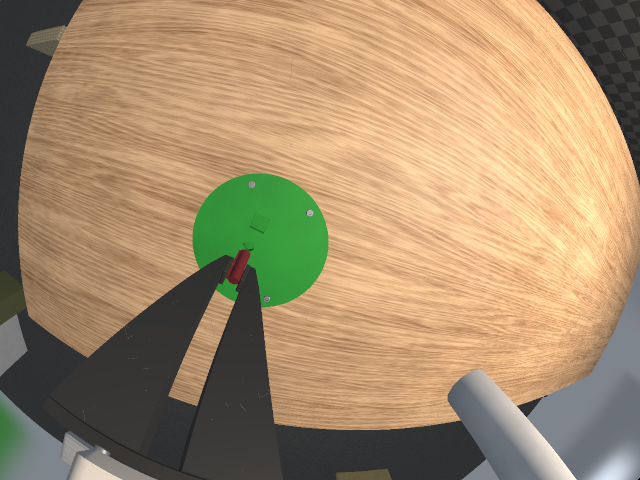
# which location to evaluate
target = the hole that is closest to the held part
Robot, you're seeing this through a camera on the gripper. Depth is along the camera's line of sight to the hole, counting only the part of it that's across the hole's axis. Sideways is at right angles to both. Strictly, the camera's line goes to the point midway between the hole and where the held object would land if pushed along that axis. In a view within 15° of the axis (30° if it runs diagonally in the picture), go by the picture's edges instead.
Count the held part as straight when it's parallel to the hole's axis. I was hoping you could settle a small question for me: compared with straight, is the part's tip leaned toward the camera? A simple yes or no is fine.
Yes
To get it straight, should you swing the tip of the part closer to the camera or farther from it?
farther
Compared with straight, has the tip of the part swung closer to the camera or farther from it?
closer
